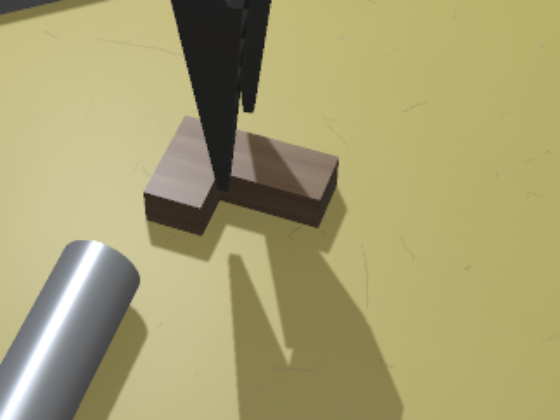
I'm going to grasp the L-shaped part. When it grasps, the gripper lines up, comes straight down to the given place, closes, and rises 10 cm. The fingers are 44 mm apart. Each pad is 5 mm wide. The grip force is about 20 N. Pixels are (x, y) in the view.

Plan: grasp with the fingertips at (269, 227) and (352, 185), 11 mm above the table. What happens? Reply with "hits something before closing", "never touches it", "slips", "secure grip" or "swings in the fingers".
slips
